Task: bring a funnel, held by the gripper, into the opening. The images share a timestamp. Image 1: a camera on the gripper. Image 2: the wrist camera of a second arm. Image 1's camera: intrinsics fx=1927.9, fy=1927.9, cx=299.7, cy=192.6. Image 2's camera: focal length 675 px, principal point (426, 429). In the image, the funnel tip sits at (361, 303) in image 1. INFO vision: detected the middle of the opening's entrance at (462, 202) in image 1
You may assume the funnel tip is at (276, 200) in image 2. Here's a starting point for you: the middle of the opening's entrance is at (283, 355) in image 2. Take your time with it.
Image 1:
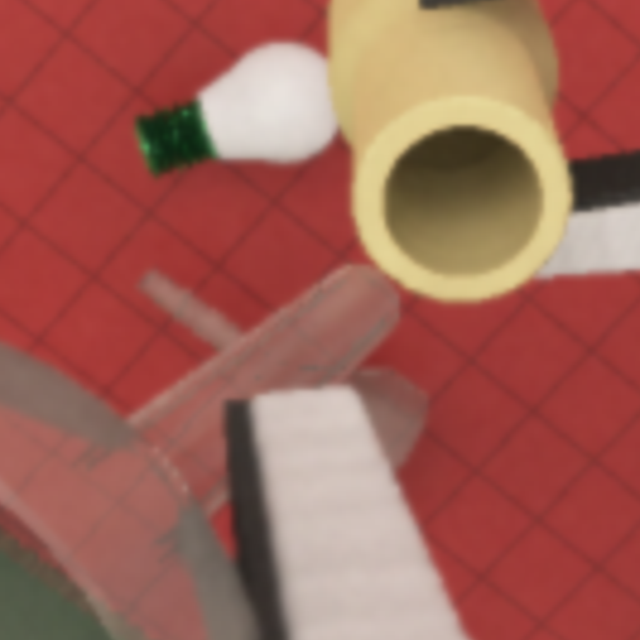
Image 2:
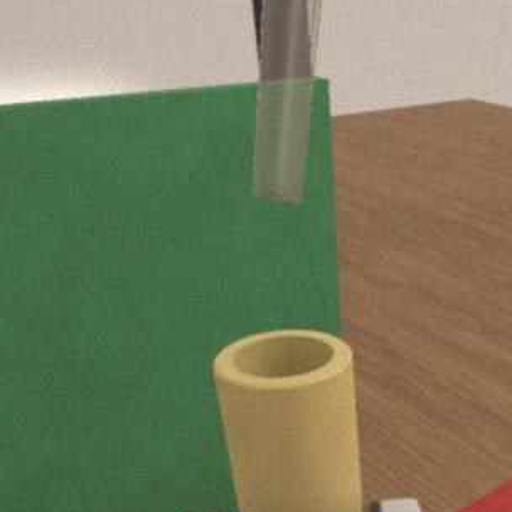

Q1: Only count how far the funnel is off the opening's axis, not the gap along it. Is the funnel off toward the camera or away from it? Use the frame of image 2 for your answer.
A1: away

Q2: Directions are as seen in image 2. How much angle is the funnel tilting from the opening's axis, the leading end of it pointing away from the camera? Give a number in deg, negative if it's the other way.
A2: -17

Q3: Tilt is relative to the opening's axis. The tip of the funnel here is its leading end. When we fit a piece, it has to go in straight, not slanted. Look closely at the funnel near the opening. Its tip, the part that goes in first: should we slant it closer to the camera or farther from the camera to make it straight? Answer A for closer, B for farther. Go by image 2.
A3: B

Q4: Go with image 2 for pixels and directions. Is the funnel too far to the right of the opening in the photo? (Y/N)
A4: Y

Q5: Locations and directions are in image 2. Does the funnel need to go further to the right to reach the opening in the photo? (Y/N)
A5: N

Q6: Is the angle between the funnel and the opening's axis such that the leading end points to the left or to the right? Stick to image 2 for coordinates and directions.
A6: left

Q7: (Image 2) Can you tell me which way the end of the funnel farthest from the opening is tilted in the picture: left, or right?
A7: Right
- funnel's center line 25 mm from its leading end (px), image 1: (243, 403)
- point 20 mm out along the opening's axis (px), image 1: (475, 286)
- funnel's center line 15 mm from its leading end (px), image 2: (285, 86)
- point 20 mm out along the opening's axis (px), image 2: (265, 214)
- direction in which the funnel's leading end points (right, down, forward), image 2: [-0.13, 0.97, 0.21]
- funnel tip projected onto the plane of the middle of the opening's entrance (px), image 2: (291, 330)
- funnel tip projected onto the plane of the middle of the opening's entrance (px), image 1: (360, 219)

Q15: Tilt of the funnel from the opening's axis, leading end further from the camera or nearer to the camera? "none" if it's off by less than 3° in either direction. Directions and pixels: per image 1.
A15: further

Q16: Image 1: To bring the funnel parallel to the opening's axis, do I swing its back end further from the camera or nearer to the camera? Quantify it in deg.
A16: further, 7°
